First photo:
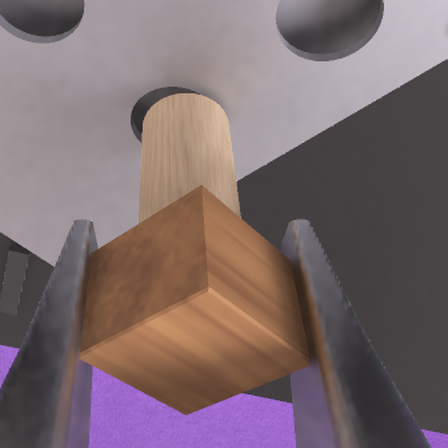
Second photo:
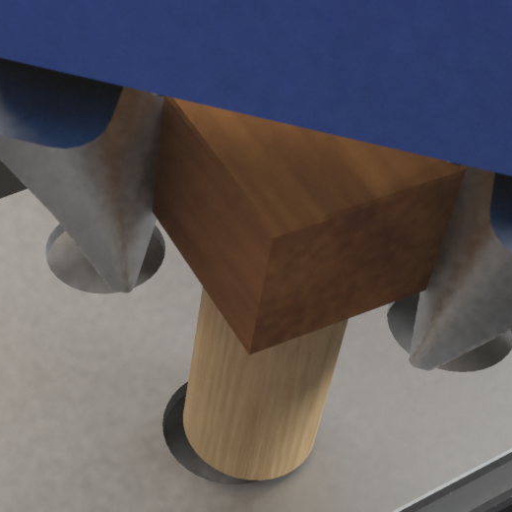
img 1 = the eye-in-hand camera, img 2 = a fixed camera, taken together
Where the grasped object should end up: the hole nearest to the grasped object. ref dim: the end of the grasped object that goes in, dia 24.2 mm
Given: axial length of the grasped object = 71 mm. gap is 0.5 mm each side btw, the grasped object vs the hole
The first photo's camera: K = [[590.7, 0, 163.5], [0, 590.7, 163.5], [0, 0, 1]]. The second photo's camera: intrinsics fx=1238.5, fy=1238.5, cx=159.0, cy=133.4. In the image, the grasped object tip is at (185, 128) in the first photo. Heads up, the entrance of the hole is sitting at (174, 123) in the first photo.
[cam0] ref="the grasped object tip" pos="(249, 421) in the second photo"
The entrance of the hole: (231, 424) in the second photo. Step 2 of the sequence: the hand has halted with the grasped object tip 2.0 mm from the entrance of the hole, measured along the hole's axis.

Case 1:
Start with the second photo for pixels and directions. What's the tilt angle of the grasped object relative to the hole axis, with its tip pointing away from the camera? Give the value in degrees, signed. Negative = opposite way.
0
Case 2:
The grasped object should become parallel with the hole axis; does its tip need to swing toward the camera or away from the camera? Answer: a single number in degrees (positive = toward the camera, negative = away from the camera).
0
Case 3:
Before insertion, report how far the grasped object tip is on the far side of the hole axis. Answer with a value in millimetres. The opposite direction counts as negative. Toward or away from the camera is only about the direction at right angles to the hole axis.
-0.5
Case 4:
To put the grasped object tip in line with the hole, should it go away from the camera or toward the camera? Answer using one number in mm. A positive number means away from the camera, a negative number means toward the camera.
0.5
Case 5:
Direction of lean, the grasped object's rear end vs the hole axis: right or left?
right
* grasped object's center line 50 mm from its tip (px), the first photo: (191, 271)
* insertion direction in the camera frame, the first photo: [0.08, -0.67, 0.74]
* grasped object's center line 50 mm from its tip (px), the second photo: (290, 230)
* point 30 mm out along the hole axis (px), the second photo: (237, 316)
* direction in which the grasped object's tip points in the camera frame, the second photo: [-0.08, 0.75, 0.66]
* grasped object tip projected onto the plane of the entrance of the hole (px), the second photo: (249, 428)
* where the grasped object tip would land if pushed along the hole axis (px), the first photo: (185, 124)
